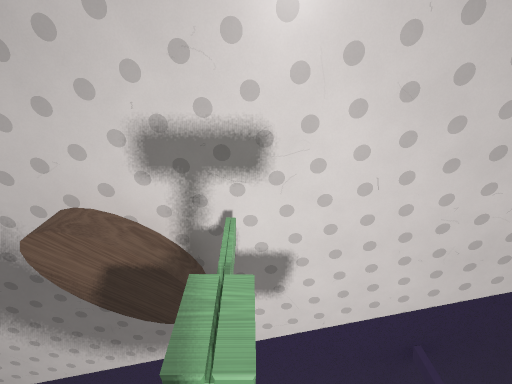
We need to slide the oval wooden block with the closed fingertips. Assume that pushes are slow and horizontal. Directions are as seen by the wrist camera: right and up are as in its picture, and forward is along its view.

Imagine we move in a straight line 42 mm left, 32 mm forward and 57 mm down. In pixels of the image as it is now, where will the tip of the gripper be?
(183, 294)

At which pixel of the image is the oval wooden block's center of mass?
(130, 270)

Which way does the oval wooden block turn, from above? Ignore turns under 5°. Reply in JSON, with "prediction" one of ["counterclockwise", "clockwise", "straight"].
{"prediction": "clockwise"}
